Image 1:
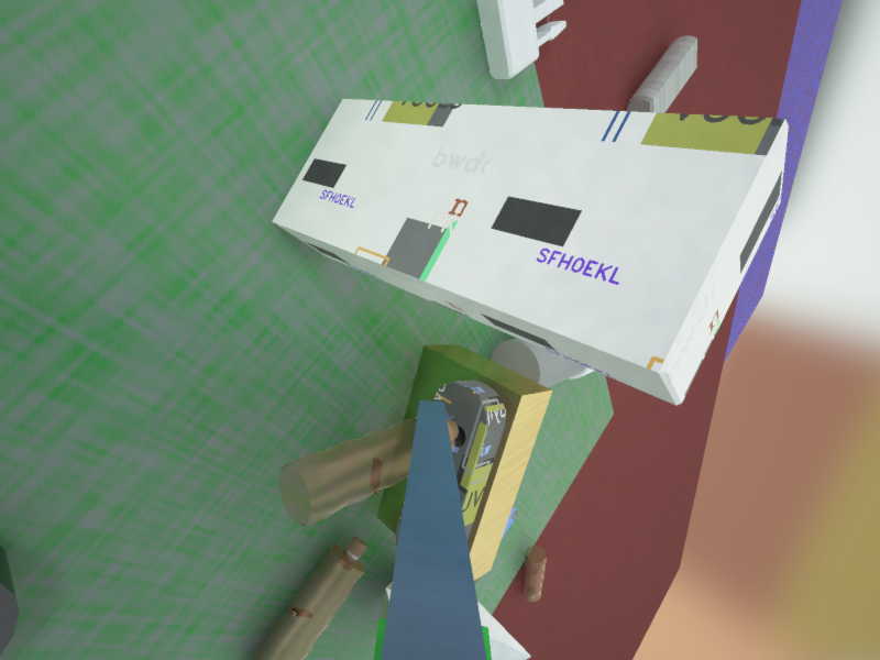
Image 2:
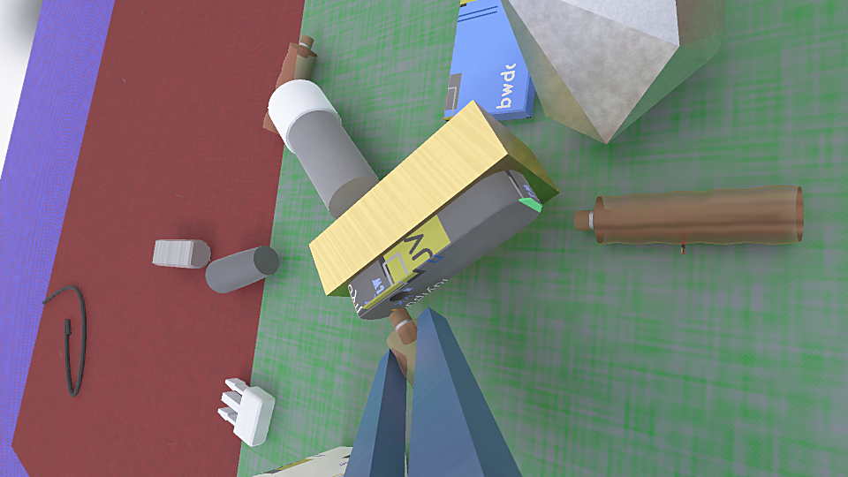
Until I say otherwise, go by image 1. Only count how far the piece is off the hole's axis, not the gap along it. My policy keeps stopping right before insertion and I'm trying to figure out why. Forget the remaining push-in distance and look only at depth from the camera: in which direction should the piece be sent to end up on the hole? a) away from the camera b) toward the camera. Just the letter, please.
a
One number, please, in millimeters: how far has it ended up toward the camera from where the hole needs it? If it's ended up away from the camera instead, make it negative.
+2 mm
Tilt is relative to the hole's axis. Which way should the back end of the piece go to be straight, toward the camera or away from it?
Toward the camera, by 5°.
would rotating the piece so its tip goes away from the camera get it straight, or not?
yes
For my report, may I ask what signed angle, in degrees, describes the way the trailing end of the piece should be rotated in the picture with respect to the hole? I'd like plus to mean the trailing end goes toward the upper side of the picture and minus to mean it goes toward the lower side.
+7°
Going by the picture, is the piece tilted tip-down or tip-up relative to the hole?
tip-up
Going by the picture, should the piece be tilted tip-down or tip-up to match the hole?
tip-down
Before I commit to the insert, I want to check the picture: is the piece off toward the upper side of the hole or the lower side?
It's off toward the upper side in the picture.
